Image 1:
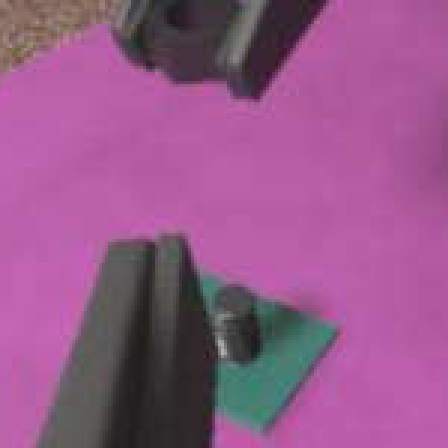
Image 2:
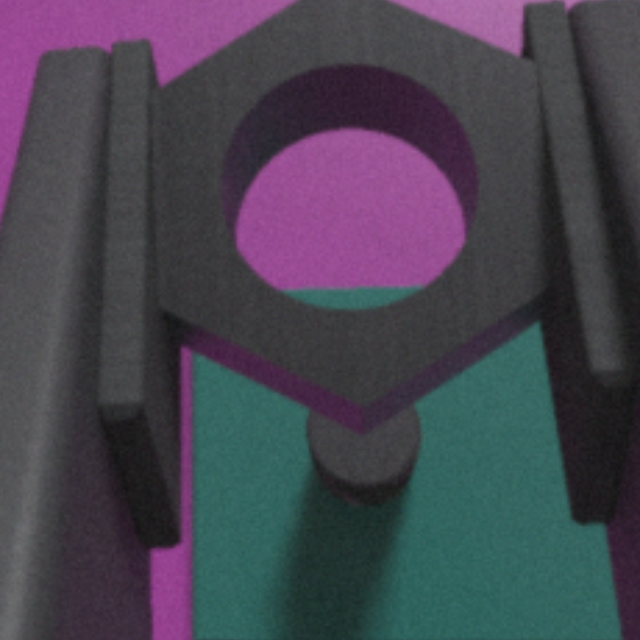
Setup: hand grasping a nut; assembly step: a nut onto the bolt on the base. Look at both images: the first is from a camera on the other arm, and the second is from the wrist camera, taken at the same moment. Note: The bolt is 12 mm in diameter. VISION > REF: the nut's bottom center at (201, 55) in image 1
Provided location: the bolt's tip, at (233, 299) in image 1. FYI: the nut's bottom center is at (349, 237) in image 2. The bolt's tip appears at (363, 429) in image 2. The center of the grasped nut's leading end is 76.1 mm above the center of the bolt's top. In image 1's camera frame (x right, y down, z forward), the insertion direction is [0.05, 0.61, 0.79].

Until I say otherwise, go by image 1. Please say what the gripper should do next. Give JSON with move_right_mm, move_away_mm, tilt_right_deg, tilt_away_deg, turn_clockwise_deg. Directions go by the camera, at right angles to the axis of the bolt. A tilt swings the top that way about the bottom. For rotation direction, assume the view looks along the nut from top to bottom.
{"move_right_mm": -0.2, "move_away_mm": 0.0, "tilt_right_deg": 0, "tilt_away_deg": 0, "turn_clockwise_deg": 0}

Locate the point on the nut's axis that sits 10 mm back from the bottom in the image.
(195, 14)

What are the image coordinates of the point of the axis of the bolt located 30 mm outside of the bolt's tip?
(222, 215)

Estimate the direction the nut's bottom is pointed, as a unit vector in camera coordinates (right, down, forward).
[0.06, 0.62, 0.78]

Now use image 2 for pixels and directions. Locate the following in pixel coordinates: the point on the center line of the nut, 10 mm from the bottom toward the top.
(348, 185)

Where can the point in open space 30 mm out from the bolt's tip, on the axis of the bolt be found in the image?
(360, 378)

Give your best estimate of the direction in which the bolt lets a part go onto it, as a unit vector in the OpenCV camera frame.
[0.13, 0.24, 0.96]

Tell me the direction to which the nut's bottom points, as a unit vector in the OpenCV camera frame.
[0.12, 0.24, 0.96]

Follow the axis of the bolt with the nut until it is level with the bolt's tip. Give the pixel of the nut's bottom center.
(362, 430)

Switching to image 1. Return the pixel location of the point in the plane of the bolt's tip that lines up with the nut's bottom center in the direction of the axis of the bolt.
(234, 298)

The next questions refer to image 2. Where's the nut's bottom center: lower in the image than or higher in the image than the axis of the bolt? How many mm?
lower, 0.1 mm
